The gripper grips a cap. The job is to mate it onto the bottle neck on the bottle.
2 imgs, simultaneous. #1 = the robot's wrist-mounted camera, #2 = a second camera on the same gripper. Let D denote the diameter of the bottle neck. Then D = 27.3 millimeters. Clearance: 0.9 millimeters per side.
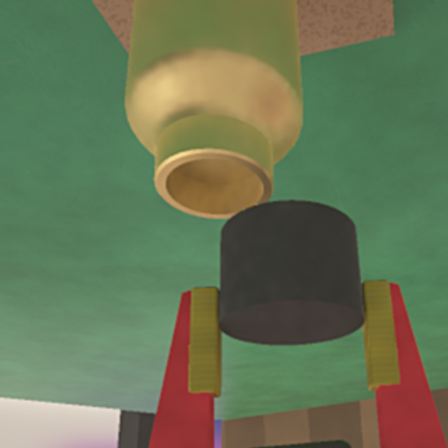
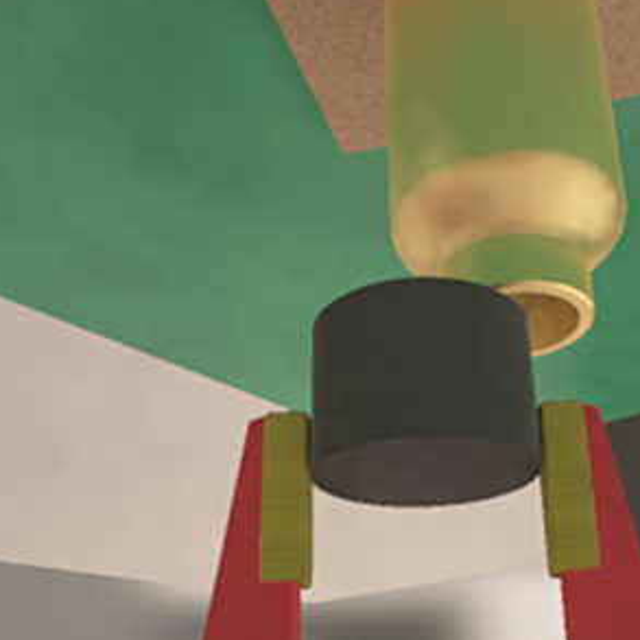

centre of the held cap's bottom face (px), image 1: (288, 236)
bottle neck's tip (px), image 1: (215, 189)
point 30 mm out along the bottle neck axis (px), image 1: (213, 311)
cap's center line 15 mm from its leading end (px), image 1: (290, 292)
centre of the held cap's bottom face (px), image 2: (420, 334)
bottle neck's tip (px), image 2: (515, 325)
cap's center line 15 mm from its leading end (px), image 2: (424, 423)
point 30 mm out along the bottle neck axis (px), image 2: (530, 491)
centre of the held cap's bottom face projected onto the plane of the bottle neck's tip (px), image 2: (419, 295)
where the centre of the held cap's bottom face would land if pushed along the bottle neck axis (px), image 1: (287, 212)
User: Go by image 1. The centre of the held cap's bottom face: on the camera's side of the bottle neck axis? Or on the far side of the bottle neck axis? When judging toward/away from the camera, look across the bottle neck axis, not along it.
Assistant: far side
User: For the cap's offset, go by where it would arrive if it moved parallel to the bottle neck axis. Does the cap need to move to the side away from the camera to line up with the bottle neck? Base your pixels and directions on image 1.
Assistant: No
